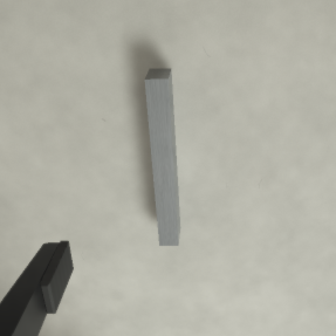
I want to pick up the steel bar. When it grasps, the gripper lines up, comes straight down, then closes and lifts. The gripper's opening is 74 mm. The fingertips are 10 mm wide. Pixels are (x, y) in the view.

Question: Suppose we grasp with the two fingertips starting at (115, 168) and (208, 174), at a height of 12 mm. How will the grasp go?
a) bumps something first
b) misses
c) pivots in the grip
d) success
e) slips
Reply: d
